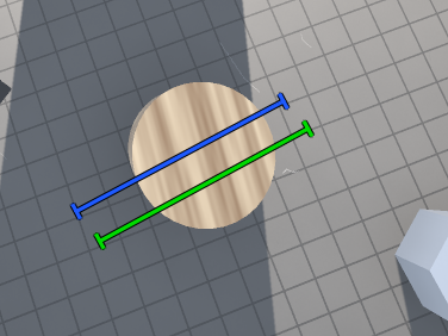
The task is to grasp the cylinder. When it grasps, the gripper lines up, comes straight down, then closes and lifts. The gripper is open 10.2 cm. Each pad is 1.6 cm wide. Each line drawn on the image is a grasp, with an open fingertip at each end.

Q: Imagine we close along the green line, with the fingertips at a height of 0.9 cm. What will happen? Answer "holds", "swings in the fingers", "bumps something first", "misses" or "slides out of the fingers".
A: holds
